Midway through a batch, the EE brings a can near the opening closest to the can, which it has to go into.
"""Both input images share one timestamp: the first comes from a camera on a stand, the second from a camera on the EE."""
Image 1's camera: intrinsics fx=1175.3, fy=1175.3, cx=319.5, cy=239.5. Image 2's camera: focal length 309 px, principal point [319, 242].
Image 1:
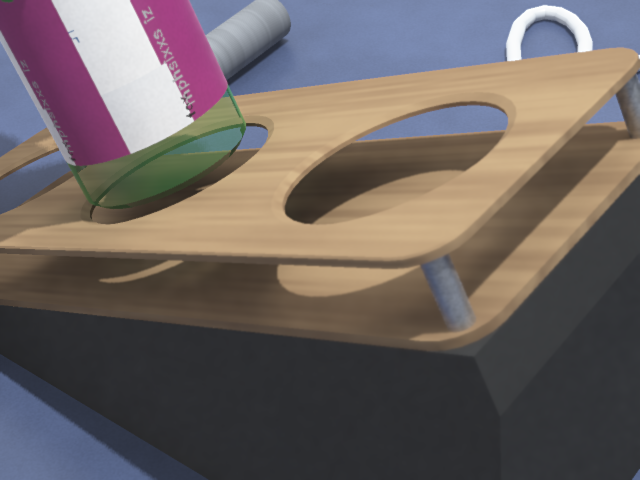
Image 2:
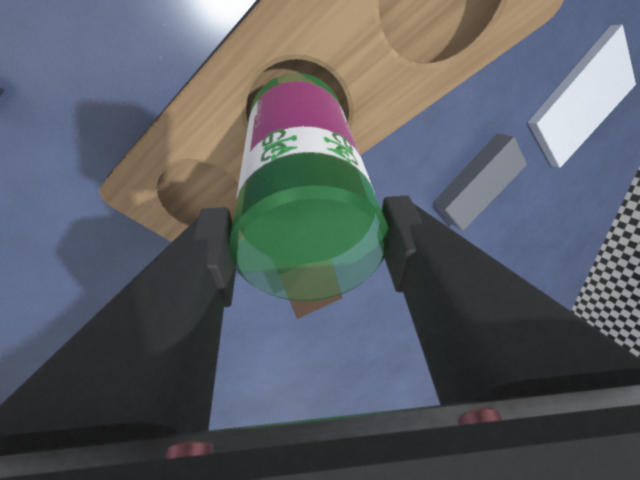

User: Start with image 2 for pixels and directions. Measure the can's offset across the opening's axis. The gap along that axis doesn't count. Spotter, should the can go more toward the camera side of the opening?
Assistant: Yes
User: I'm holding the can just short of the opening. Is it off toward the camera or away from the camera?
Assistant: It's off away from the camera.
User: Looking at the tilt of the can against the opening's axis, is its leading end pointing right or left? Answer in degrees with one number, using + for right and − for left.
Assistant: -2
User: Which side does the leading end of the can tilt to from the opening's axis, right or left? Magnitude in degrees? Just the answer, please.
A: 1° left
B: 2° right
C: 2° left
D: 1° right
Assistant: C
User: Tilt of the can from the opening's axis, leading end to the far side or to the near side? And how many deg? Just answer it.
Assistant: far side, 1°
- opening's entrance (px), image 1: [176, 167]
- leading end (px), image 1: [169, 166]
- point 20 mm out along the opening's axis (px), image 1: [139, 94]
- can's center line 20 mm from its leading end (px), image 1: [132, 93]
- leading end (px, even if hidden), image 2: [296, 121]
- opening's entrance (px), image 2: [298, 117]
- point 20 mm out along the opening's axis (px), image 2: [298, 137]
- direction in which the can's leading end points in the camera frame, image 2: [-0.10, -0.69, 0.72]
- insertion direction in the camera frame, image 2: [-0.06, -0.70, 0.71]
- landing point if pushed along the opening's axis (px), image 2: [296, 120]
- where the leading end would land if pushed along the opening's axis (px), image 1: [171, 169]
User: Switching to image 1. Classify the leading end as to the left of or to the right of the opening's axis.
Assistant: left
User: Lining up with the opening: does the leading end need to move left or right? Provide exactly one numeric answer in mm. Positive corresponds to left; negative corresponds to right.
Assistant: -1.4
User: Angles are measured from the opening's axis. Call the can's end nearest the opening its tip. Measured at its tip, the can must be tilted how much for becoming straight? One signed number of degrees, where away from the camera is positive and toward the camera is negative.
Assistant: -2°
